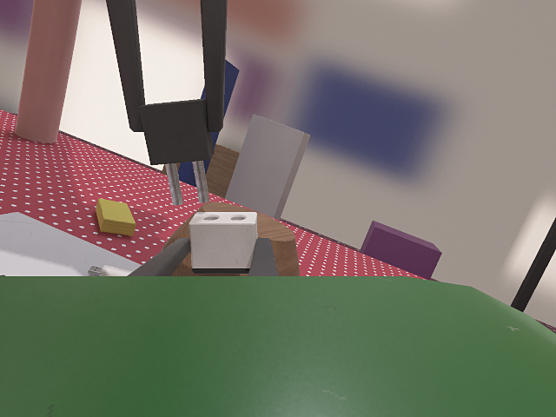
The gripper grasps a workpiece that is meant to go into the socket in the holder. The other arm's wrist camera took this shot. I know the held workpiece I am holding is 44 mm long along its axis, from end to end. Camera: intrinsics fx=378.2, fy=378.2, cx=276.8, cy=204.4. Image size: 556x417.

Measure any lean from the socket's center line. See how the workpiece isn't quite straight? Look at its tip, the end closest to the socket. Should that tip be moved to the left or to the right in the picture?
Left
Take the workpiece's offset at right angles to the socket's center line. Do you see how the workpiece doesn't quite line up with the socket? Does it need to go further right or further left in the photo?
It needs to go further right.
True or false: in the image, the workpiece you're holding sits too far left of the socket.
True
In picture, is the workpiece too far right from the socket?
No
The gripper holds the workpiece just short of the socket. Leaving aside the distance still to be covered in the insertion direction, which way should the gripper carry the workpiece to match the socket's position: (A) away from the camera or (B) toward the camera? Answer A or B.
B
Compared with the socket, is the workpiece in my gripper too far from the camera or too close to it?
It's too far from the camera.
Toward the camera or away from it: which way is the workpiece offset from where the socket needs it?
Away
